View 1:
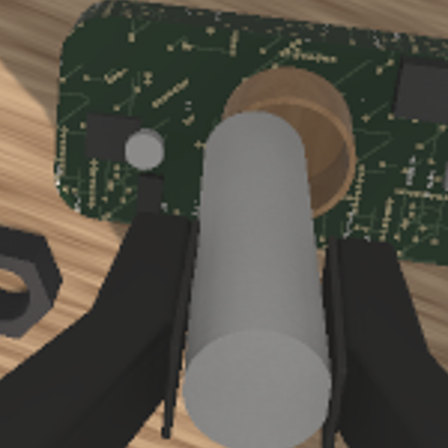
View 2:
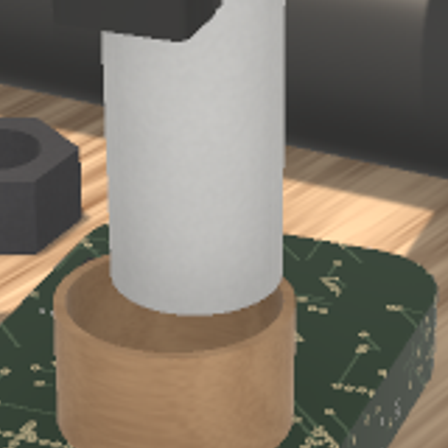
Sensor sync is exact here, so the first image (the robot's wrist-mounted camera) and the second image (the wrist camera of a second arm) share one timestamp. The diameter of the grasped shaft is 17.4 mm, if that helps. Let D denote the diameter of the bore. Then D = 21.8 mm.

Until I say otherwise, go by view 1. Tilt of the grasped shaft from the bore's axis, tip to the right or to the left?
Left
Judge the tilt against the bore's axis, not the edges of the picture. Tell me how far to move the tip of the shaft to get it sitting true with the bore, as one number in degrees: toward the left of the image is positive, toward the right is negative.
-2°
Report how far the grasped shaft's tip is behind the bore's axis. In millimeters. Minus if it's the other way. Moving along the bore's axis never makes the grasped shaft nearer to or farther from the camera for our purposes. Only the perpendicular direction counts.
-0.7
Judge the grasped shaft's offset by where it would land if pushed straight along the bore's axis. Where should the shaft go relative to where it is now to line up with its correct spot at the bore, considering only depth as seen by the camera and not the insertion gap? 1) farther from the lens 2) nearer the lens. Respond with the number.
1
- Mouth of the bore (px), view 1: (286, 161)
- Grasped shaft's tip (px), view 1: (254, 157)
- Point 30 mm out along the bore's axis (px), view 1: (285, 259)
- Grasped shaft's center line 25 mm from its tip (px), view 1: (255, 235)
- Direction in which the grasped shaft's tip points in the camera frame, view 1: [0.04, -0.32, 0.95]
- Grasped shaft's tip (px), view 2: (196, 271)
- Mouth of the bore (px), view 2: (174, 299)
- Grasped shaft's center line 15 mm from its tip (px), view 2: (194, 137)
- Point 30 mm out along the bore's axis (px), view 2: (171, 13)
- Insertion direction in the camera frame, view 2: [-0.01, 0.85, 0.53]
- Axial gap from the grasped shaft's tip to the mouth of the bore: 0.5 mm
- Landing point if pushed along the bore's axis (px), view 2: (196, 275)
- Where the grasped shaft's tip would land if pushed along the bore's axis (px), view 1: (254, 155)
